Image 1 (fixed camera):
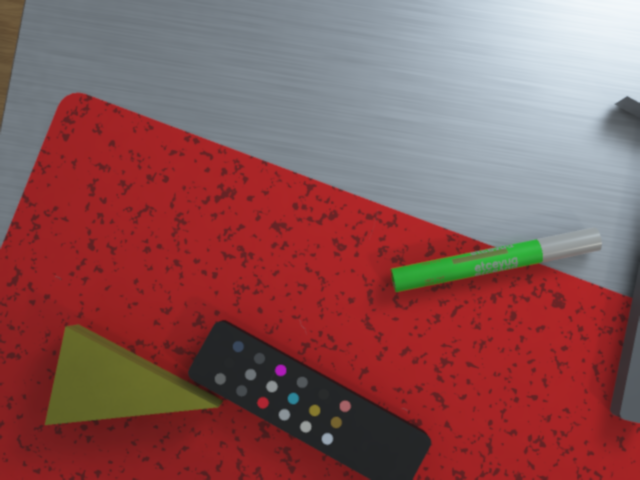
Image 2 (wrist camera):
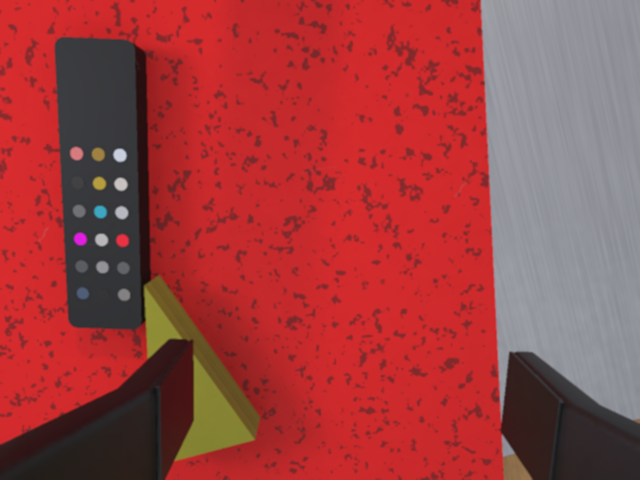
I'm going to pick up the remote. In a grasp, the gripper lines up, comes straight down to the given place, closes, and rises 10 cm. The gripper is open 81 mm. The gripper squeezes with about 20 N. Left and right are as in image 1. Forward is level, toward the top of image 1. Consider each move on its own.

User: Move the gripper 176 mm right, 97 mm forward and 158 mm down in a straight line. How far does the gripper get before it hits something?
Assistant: About 245 mm

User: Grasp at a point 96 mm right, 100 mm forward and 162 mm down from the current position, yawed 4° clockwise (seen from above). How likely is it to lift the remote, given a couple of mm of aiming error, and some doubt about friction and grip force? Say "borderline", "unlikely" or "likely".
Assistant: likely

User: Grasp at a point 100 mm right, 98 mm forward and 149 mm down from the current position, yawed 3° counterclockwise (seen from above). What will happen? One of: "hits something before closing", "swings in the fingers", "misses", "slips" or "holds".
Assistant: misses

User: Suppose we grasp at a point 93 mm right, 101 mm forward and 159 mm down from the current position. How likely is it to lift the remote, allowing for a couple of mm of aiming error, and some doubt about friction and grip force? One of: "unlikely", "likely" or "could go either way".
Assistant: likely

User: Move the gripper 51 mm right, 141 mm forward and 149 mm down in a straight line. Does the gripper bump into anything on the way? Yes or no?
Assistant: Yes

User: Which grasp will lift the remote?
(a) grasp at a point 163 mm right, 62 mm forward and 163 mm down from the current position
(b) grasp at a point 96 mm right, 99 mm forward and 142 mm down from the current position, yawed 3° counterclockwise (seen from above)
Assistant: (a)
